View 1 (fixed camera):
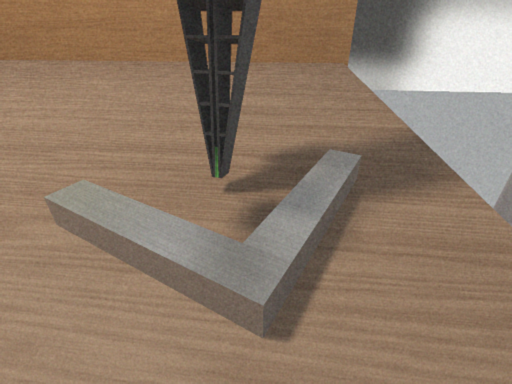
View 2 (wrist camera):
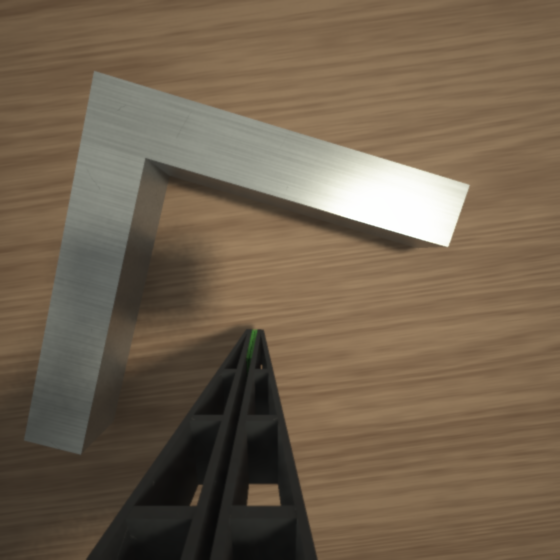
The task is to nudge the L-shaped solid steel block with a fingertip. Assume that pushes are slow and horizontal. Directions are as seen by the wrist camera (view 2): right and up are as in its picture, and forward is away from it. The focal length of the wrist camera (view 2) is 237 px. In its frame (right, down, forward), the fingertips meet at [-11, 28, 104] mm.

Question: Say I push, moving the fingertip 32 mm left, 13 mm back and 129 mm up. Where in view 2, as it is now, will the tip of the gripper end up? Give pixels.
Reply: [166, 12]

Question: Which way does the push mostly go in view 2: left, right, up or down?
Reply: up

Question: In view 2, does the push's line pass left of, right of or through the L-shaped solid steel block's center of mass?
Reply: Right of it

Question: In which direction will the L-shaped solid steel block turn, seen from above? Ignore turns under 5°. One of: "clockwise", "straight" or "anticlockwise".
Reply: anticlockwise

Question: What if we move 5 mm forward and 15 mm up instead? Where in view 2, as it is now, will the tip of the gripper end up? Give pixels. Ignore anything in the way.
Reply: [256, 307]
